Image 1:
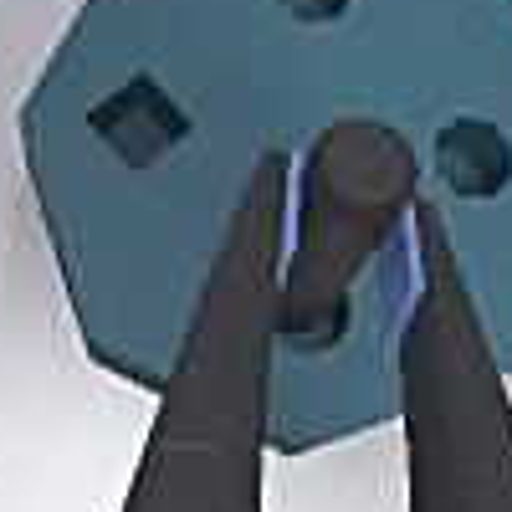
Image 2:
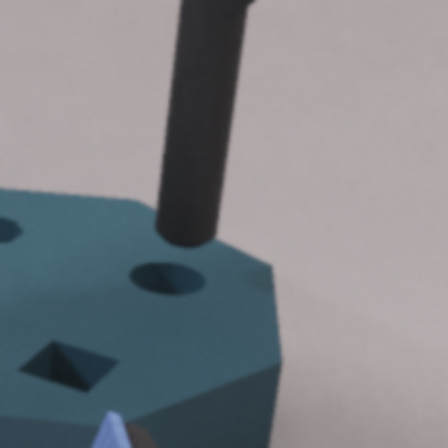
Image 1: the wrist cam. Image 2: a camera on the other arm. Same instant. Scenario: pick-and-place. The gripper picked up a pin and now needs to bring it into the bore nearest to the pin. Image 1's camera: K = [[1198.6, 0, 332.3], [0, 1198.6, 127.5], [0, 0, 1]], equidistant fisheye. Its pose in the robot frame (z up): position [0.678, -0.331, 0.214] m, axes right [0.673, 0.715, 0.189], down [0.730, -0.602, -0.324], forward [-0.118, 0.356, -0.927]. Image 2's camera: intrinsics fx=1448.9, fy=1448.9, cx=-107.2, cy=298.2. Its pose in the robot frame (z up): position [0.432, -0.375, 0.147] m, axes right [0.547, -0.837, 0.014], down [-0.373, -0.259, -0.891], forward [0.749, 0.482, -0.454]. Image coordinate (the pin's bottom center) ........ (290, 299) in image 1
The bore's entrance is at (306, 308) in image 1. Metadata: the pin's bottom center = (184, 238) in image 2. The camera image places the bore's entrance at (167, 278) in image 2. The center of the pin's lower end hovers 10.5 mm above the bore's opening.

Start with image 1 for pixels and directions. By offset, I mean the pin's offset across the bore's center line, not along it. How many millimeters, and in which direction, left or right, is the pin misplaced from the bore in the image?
4.3 mm, left
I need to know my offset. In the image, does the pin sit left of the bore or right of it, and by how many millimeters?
Left of it, 4.3 mm
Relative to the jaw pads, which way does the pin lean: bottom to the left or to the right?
Right
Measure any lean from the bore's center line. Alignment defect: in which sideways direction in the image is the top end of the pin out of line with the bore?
Left
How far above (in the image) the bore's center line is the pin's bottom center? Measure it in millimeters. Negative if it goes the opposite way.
-0.6
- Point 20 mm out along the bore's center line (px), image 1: (329, 284)
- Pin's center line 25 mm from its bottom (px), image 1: (311, 262)
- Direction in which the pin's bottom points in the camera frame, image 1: [-0.15, 0.34, 0.93]
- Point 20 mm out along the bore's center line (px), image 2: (177, 182)
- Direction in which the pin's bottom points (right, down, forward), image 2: [-0.01, 0.87, 0.49]
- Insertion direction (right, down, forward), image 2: [-0.01, 0.89, 0.45]
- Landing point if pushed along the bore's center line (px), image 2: (178, 287)
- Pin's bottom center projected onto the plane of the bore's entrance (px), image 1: (280, 311)
